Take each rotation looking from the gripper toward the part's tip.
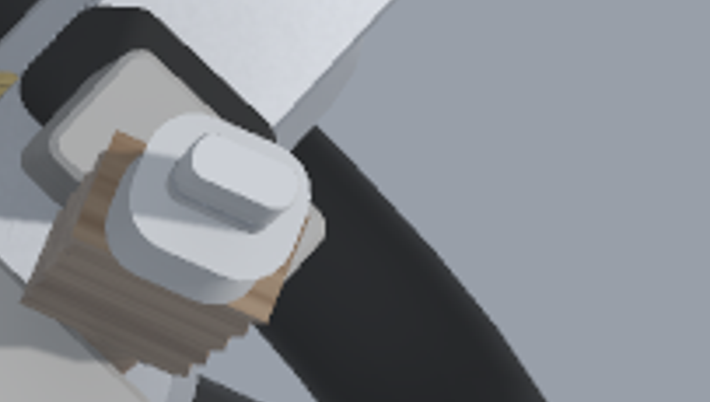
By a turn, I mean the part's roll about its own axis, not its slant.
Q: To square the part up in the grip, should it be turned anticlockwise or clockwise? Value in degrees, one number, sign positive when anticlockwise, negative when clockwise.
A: 19
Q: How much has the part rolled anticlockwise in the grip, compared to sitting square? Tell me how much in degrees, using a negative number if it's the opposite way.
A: -19
